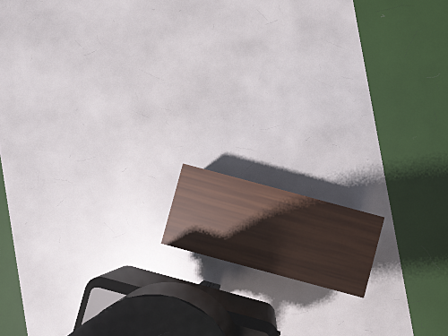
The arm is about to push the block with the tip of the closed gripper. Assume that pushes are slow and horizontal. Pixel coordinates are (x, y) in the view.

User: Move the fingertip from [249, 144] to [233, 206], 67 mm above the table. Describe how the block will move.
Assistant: It slides, and turns counterclockwise by about 15° (seen from above).

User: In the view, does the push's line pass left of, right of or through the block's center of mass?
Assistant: Left of it

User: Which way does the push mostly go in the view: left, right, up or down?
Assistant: down
